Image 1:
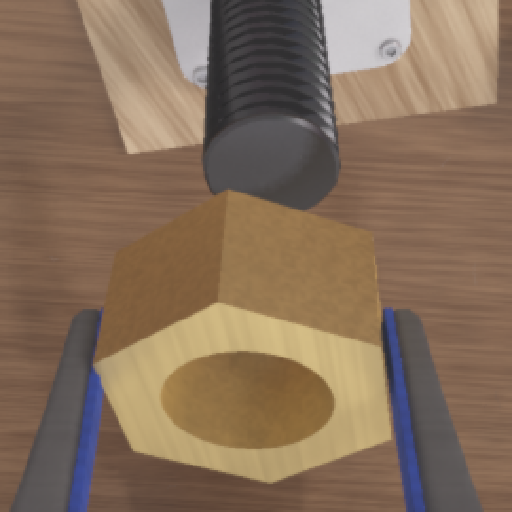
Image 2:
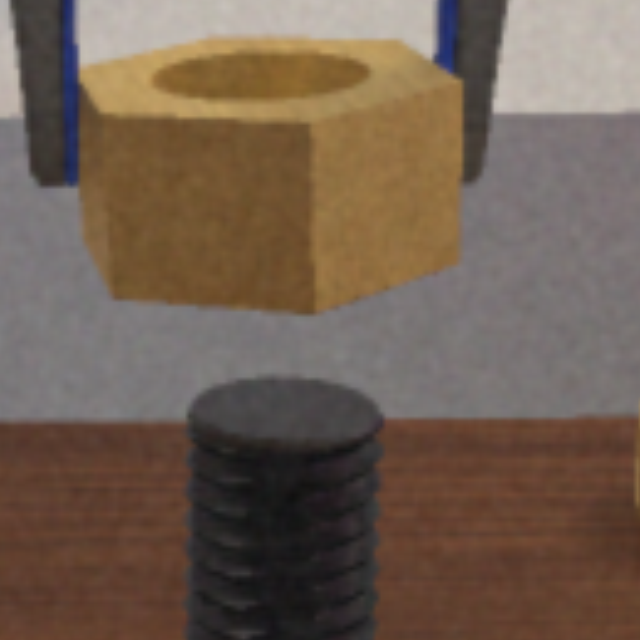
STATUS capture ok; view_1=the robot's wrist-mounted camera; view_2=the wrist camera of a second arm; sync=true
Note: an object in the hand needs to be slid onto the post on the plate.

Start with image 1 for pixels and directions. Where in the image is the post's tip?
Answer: [271, 171]
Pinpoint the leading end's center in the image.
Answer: [253, 289]
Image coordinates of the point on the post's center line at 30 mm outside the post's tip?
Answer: [275, 307]
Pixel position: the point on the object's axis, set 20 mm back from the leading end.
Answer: [247, 400]
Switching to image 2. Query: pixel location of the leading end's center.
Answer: [264, 251]
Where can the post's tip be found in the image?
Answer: [284, 406]
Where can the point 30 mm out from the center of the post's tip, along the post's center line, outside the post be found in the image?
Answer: [289, 160]
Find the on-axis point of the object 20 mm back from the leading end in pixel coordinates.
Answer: [259, 78]
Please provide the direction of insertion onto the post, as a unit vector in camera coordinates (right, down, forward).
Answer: [0.01, 0.96, 0.29]
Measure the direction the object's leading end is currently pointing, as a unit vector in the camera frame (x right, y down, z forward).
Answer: [0.06, 0.94, 0.33]
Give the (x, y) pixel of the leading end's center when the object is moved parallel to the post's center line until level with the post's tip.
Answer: [261, 425]
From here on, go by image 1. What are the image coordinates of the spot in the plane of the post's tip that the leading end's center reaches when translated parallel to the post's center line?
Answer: [252, 199]
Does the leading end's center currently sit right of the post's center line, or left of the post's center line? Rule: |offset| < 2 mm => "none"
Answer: Left
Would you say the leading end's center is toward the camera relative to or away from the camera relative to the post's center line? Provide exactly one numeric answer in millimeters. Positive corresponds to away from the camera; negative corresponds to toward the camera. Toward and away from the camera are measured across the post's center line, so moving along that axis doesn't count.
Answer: +6.2
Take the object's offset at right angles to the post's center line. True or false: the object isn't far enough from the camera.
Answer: False
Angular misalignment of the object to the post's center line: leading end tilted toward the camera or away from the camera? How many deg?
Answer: Toward, 2°
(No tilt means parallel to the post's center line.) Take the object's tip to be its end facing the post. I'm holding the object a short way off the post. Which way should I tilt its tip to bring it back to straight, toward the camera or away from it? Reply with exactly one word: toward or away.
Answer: away
